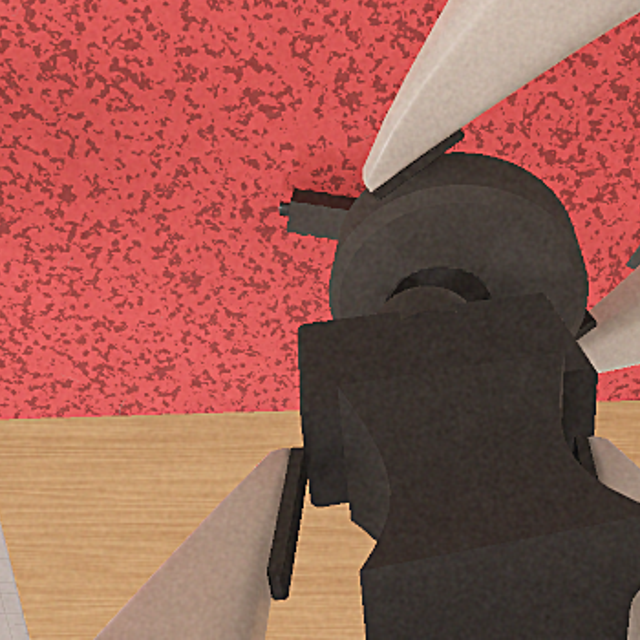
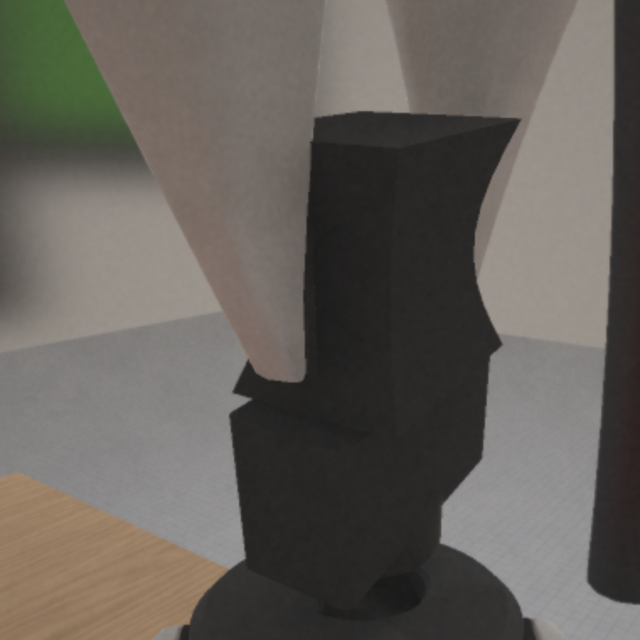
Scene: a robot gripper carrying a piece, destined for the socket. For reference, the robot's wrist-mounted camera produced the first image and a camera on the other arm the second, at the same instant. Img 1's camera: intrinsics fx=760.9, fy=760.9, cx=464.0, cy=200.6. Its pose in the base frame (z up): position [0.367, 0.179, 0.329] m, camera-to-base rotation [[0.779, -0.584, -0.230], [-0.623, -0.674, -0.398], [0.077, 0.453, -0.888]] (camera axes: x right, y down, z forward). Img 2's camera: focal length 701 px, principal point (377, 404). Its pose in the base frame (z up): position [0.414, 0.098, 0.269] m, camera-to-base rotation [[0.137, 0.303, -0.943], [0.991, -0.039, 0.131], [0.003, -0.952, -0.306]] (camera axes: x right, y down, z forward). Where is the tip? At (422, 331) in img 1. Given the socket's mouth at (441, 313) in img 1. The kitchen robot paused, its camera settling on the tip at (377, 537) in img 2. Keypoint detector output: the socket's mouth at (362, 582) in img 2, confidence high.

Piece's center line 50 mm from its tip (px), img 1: (490, 543)
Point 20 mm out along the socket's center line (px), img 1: (441, 385)
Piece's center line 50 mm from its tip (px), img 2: (376, 221)
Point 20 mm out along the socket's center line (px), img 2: (360, 463)
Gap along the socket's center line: 7 mm
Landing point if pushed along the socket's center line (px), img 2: (377, 574)
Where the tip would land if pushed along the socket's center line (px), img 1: (422, 309)
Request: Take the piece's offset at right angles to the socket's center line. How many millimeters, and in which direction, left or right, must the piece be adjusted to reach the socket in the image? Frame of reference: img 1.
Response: 4 mm, right
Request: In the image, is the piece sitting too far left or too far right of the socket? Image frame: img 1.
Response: Left
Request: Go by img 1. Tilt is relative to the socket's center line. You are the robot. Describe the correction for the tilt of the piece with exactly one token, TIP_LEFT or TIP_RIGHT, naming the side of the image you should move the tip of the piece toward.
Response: TIP_RIGHT
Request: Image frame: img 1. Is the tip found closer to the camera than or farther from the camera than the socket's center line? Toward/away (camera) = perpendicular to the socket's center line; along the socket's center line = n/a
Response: Closer
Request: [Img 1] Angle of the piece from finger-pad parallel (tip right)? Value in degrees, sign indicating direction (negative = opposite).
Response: -10.1
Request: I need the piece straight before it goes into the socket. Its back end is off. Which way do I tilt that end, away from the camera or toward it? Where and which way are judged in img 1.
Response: Away from the camera.
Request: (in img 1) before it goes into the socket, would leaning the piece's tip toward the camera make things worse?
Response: no
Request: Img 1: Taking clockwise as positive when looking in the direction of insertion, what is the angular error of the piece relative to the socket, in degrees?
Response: 32.4°
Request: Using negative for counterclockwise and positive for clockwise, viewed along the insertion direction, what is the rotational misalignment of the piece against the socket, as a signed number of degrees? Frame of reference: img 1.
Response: +32.4°
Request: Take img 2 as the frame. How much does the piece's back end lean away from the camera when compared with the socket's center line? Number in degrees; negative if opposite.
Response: -12.5
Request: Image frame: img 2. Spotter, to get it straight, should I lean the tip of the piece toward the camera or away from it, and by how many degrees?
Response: Toward the camera, 12.5°
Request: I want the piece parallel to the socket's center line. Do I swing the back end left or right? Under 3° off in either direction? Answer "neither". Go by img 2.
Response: neither
